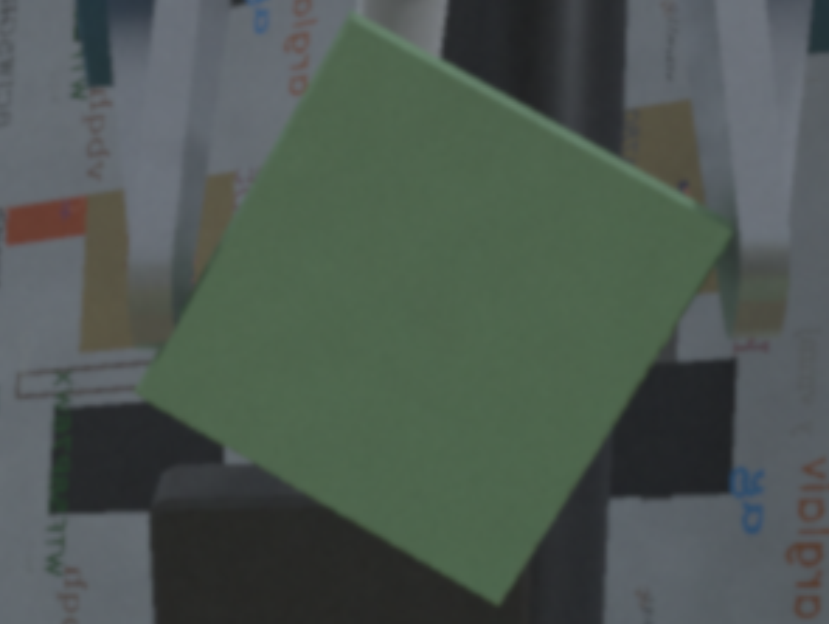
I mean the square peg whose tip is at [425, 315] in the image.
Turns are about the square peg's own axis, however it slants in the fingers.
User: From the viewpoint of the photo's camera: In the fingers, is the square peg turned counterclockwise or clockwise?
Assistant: Clockwise
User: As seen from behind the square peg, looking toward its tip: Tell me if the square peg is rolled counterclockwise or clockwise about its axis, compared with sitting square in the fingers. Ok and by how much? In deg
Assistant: Counterclockwise, 31°
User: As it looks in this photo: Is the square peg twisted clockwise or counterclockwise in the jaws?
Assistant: Clockwise
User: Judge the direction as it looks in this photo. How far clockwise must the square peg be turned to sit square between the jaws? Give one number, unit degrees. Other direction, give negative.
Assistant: -31
